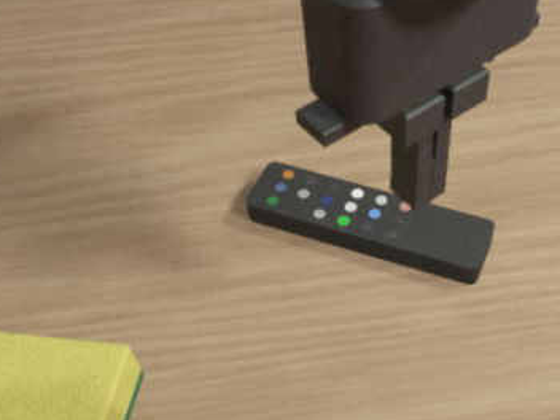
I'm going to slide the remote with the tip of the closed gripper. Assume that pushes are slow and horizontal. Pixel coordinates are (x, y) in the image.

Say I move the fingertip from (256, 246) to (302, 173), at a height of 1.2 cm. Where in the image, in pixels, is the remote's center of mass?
(368, 220)

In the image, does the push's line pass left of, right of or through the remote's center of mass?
Left of it

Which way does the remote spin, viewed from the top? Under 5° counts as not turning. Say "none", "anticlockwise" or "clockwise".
clockwise
